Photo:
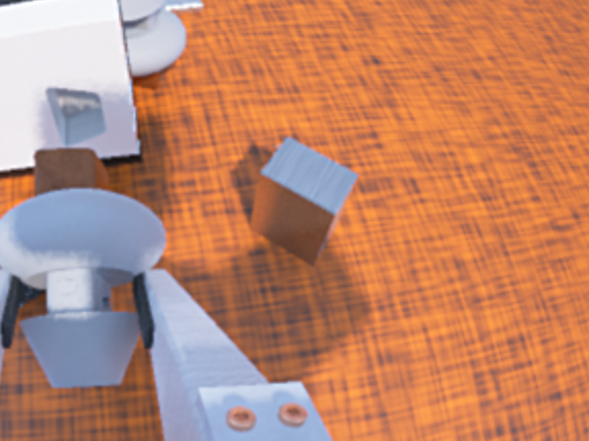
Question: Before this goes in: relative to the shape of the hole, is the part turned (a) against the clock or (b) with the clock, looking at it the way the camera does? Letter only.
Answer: a
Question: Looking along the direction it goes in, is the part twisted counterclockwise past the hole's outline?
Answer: Yes.
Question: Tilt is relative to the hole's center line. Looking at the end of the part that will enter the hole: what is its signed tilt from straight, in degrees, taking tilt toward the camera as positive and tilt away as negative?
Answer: 14°
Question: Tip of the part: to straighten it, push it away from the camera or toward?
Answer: Away
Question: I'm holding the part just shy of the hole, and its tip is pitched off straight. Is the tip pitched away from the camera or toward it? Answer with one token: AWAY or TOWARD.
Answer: TOWARD
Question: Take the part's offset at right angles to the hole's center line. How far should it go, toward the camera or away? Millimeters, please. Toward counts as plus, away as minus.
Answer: -6.0 mm
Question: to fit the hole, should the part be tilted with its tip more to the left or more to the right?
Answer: right
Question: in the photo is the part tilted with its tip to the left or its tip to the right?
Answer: left
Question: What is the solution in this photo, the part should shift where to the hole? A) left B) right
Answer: B
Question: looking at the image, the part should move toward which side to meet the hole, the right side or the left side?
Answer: the right side
